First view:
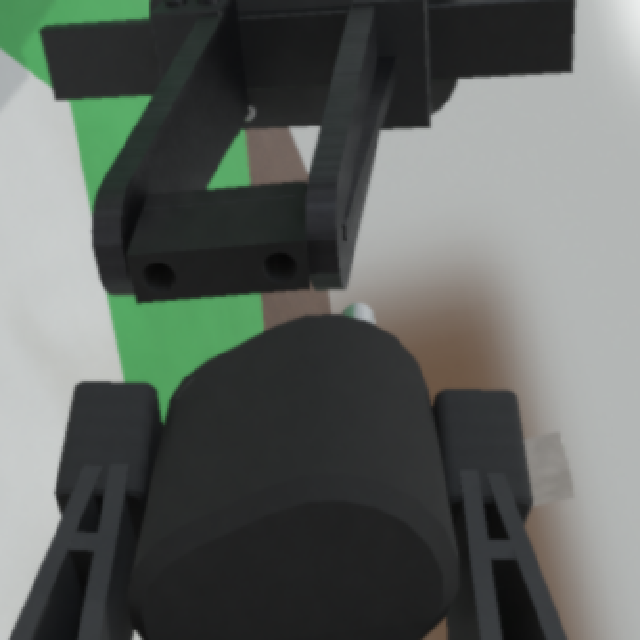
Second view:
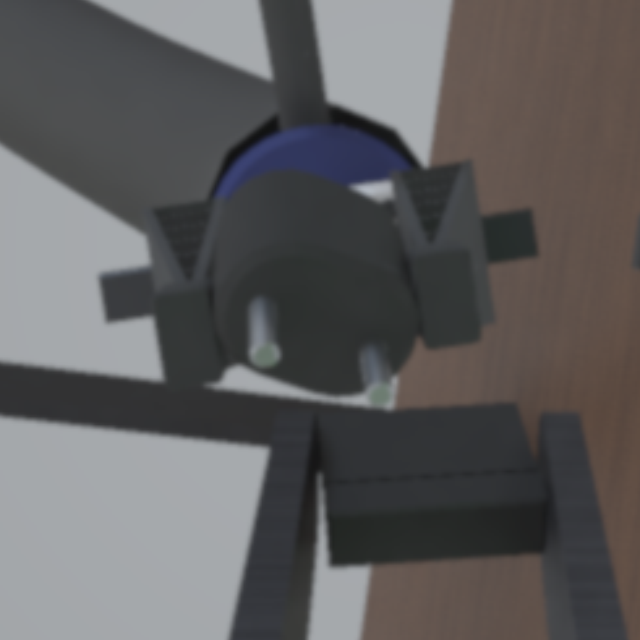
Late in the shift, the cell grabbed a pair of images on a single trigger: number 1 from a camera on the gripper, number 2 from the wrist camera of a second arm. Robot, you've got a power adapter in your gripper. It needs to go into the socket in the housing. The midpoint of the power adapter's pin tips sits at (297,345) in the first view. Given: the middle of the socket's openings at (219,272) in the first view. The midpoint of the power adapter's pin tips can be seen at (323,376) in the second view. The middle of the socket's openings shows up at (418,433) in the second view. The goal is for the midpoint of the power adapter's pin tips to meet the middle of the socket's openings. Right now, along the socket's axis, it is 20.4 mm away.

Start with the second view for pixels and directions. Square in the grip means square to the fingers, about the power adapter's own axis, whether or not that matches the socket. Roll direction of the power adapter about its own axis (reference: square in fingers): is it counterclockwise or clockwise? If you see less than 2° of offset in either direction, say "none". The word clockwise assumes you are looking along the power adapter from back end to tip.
counterclockwise
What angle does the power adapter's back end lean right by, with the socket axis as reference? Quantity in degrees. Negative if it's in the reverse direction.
0.0
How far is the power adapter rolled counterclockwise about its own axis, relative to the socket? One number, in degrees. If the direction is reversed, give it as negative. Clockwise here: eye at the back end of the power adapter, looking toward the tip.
+25.2
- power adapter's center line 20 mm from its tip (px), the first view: (295,430)
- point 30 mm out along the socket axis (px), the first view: (201,380)
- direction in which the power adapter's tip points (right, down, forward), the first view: [0.00, -0.49, 0.87]
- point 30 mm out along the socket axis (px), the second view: (397,333)
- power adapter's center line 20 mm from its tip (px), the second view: (317,314)
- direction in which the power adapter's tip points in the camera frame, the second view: [0.11, 0.43, -0.90]
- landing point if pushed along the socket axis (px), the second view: (330,449)
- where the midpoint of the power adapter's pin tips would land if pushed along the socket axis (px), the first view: (298,275)
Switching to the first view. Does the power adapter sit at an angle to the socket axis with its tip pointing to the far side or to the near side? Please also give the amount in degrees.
far side, 0.6°
